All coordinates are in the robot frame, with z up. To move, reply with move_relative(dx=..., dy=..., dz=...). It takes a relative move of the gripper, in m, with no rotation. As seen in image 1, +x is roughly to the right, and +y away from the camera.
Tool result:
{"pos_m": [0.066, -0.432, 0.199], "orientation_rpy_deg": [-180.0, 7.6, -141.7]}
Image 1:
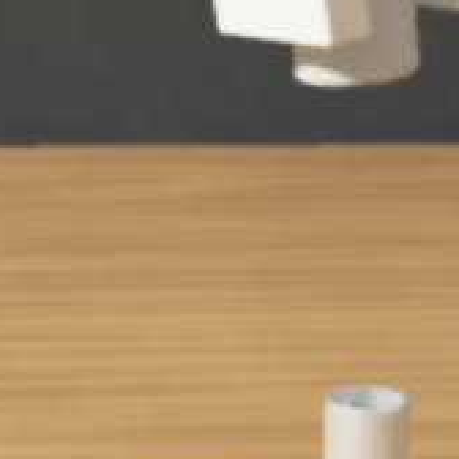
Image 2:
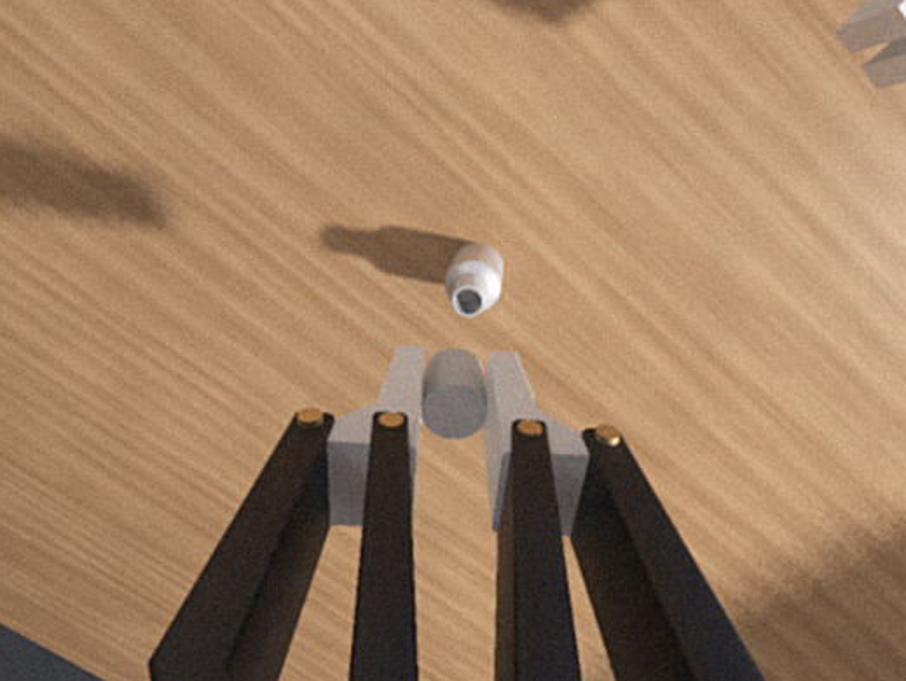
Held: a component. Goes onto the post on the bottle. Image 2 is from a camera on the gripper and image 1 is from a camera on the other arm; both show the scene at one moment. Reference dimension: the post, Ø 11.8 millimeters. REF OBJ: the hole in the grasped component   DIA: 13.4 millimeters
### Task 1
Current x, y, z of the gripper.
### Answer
[0.066, -0.432, 0.199]
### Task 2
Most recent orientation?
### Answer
[-180.0, 7.6, -141.7]
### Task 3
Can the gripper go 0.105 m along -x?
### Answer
move_relative(dx=-0.105, dy=0.000, dz=0.000)
